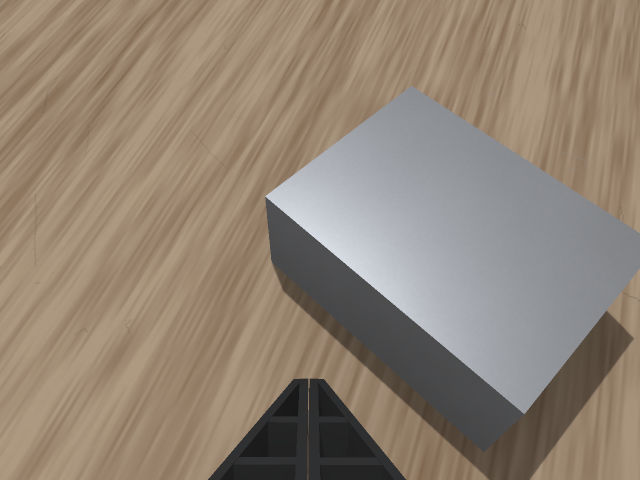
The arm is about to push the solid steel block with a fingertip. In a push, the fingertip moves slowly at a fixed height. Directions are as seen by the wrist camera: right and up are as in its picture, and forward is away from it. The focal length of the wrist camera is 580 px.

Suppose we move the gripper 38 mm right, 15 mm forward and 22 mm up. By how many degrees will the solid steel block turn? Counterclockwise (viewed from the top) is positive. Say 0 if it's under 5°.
25
